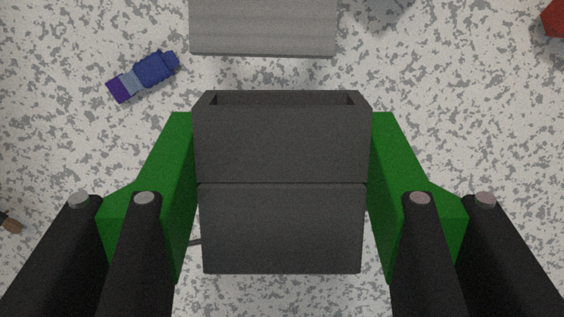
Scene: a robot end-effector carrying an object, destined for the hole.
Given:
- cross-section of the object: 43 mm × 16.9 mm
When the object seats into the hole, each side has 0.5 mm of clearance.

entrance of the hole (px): [282, 98]
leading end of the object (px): [263, 57]
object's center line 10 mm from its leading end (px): [264, 24]
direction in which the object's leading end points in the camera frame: [-0.03, 0.98, 0.22]
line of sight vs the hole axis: 77°
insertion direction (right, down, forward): [0.00, 0.94, 0.35]
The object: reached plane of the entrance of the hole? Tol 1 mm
no
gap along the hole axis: 12 mm
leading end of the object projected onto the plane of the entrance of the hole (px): [264, 96]
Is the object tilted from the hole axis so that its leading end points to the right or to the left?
left
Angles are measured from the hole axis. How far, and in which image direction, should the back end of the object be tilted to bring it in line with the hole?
2° to the left
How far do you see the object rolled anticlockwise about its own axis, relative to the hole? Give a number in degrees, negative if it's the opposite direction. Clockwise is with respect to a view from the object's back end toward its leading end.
-3
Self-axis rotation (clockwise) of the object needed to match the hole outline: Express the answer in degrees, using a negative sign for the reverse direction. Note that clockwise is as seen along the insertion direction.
-3
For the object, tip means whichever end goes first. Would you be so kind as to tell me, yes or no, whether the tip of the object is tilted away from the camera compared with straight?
No
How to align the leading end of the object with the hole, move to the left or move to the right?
right
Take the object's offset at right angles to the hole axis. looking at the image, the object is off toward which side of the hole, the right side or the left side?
the left side
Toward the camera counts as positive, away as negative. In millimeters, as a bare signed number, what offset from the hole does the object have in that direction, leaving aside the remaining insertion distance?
-3
